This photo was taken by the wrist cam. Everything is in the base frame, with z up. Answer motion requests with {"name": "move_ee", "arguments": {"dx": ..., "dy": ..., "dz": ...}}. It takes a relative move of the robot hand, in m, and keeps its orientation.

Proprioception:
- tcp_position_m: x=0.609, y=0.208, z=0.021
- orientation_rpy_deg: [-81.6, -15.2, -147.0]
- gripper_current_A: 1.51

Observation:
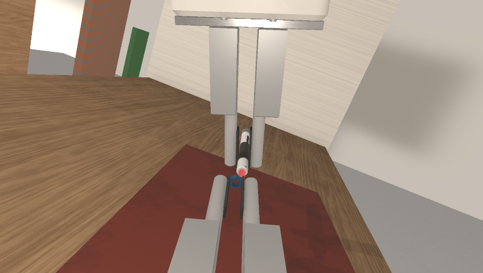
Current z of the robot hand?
0.021
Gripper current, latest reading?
1.51 A
